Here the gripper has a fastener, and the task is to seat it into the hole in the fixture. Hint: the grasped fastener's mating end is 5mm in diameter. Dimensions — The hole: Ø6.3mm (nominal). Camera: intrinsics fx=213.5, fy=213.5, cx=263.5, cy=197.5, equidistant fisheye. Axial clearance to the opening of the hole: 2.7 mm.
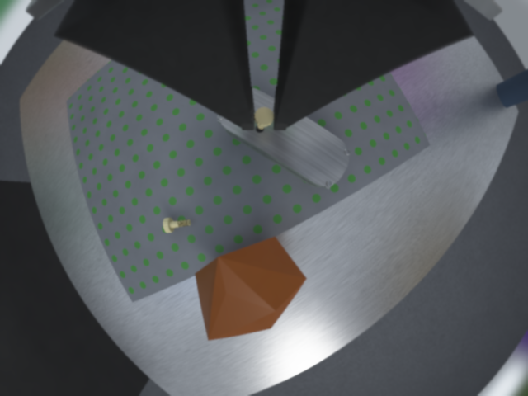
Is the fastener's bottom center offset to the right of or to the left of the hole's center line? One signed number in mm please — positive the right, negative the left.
1.0

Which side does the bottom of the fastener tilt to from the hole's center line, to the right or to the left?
left

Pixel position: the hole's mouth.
[259, 128]

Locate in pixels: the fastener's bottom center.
[261, 125]

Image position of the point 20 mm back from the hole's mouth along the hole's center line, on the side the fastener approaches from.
[259, 118]

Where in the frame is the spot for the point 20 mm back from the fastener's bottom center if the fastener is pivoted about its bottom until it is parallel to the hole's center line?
[260, 115]

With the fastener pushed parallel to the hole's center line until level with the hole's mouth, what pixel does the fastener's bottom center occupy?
[261, 127]
